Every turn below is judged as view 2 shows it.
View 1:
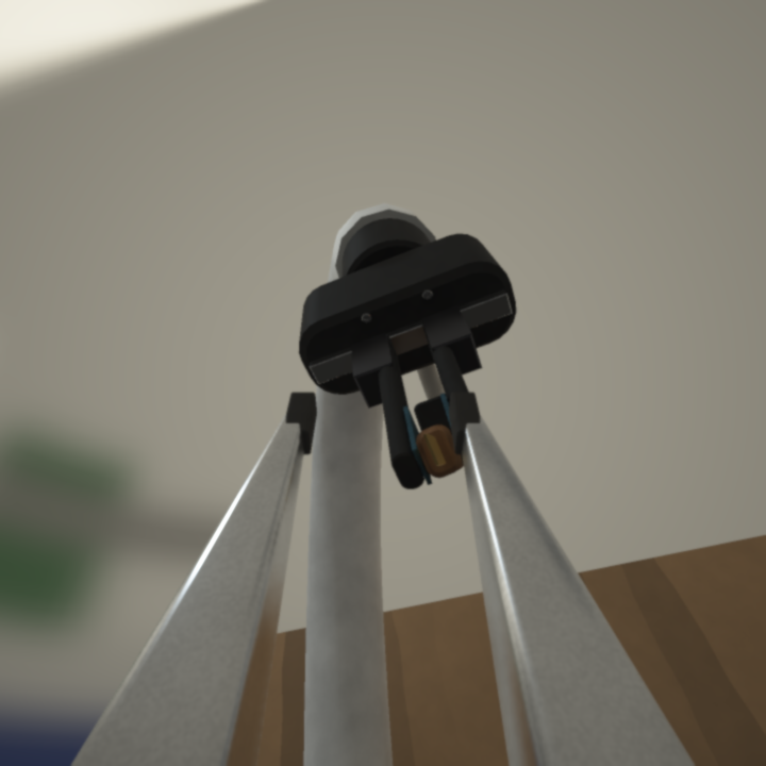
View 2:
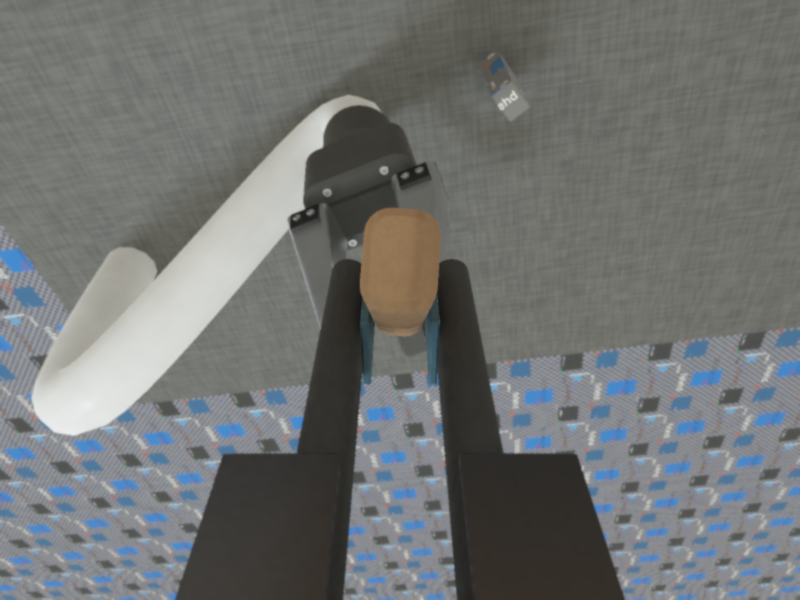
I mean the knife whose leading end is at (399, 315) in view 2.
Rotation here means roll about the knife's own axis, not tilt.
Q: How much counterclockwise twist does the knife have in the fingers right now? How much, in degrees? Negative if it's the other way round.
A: -4
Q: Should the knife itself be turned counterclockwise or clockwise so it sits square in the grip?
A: counterclockwise
